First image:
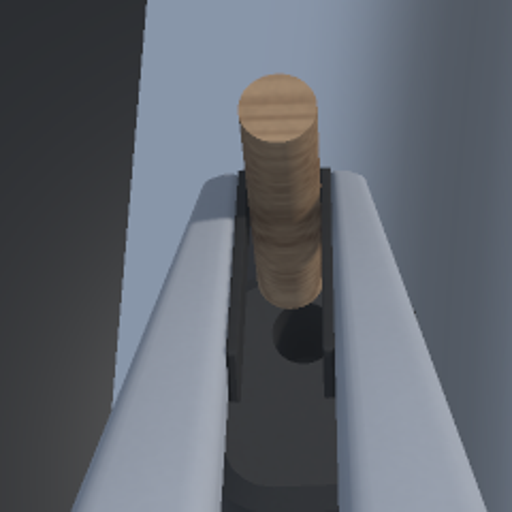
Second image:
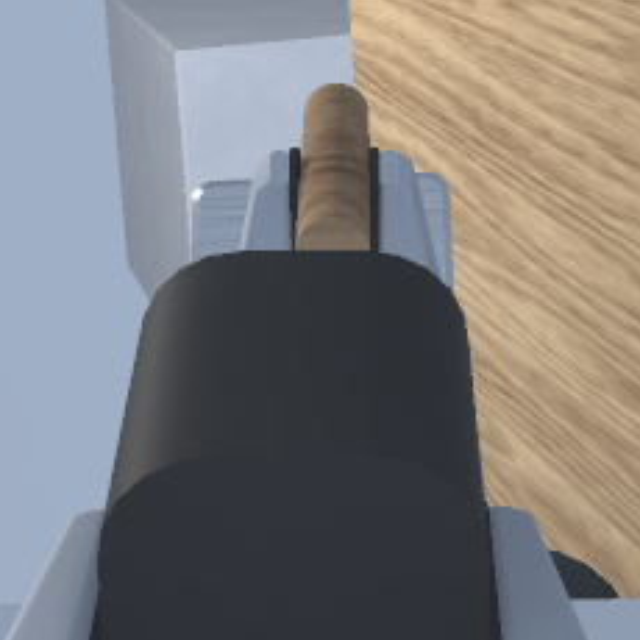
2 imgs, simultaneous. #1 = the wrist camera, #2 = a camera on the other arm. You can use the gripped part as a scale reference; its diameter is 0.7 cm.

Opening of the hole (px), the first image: [304, 332]
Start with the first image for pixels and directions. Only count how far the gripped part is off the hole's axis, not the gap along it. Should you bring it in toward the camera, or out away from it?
Out away from it
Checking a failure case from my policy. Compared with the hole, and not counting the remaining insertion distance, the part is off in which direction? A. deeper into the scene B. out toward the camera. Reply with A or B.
B
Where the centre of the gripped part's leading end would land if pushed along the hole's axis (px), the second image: [328, 401]
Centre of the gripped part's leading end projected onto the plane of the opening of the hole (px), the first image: [299, 380]
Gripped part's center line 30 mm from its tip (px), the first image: [279, 133]
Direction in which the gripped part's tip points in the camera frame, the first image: [-0.01, 0.62, 0.79]
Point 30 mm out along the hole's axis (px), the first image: [296, 217]
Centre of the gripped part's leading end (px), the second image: [332, 252]
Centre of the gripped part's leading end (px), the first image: [290, 277]
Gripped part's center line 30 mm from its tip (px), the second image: [336, 129]
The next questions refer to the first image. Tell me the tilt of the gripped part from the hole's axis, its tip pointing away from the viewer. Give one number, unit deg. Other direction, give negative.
0
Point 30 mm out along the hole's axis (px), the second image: [324, 185]
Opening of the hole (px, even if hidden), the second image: [318, 337]
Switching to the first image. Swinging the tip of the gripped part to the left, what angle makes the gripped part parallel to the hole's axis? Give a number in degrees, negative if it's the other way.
0
